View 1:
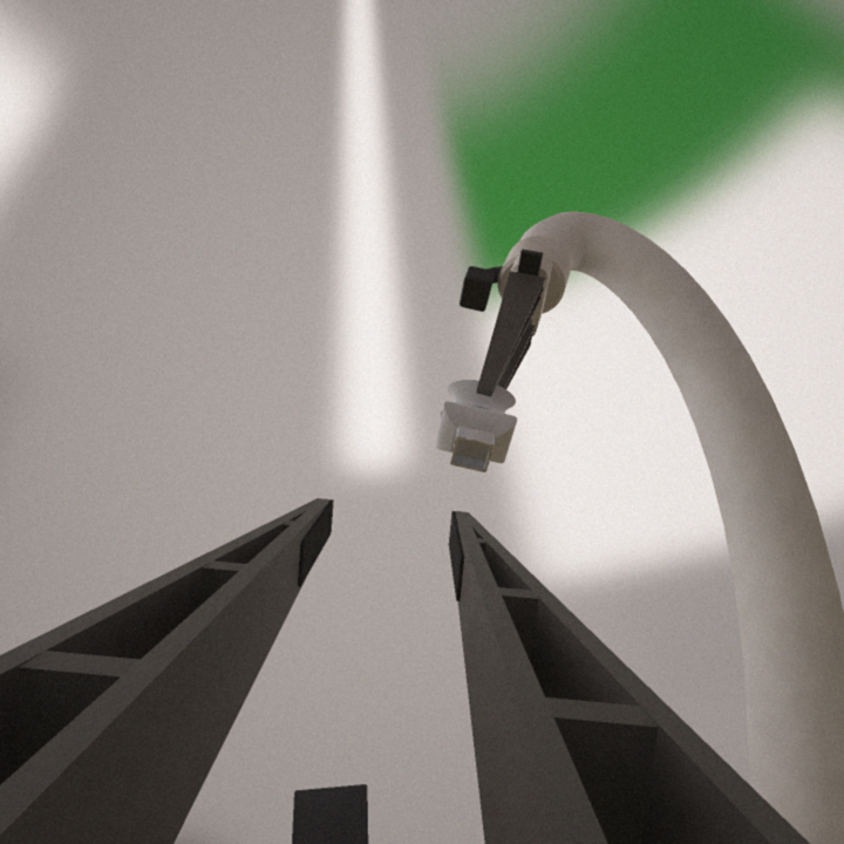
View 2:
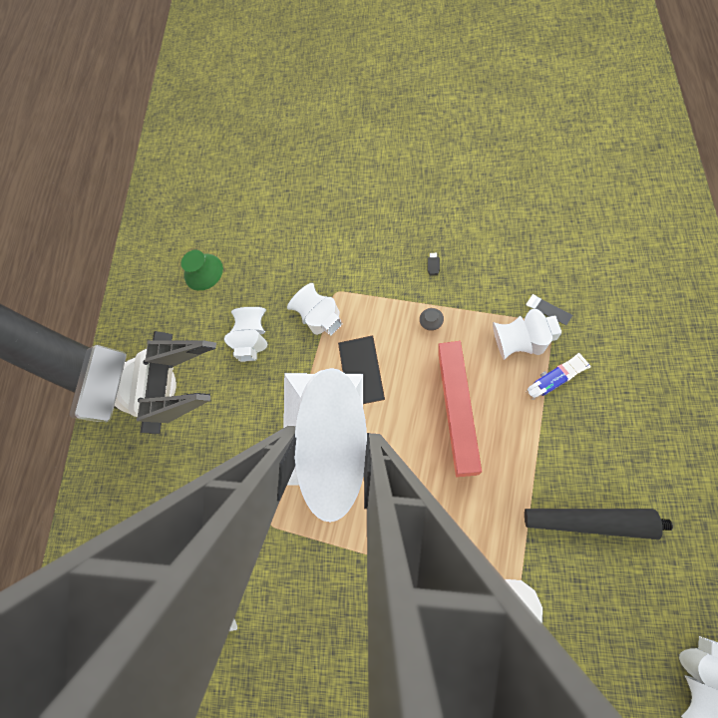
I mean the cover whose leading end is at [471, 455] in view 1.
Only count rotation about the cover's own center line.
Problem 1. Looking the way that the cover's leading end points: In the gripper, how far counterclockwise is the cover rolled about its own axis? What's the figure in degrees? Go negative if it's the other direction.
4.8
